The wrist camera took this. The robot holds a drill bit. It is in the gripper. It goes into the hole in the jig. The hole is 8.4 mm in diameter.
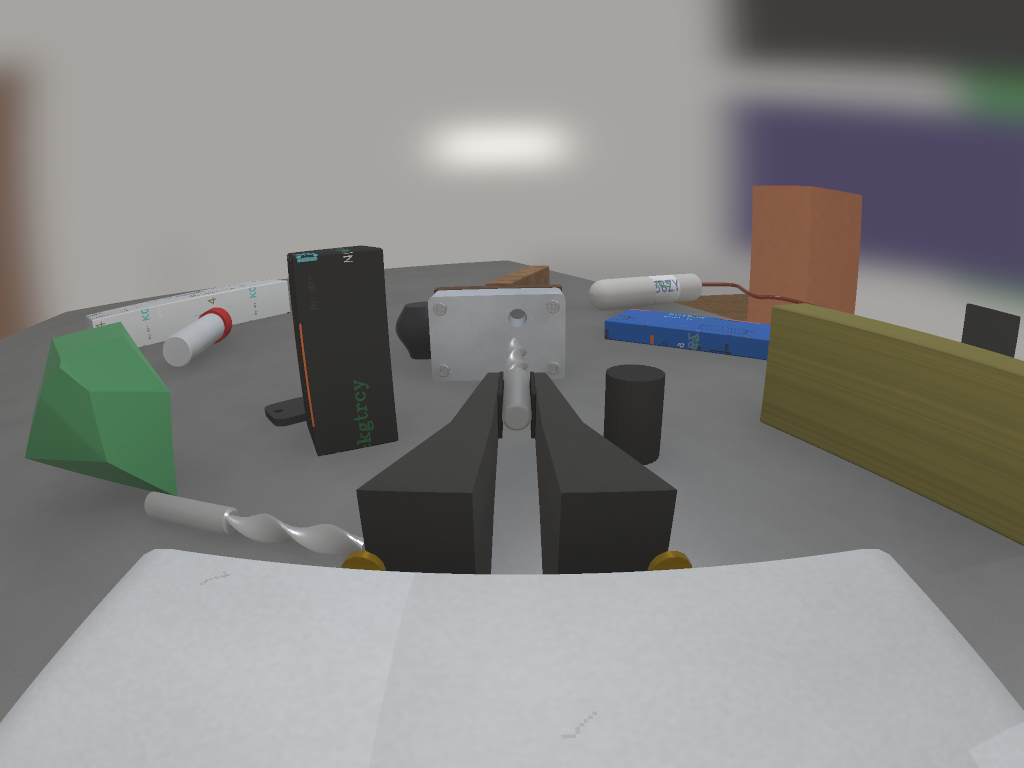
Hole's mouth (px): [517, 317]
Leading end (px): [516, 347]
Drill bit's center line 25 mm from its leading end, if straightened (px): [516, 364]
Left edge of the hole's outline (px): [508, 317]
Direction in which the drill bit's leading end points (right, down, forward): [0.00, -0.31, 0.95]
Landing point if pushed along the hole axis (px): [516, 326]
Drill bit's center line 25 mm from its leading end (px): [516, 364]
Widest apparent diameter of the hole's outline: 19 px
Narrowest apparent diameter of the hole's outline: 18 px

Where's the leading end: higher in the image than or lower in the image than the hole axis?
Lower

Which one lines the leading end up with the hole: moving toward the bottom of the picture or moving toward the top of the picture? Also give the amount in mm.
3.9 mm up

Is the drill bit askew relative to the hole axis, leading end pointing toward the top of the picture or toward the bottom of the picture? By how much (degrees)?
0.0°

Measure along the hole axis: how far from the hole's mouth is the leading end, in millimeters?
Unclear from nearly end-on: roughly 24 to 50 mm. A side view would help.
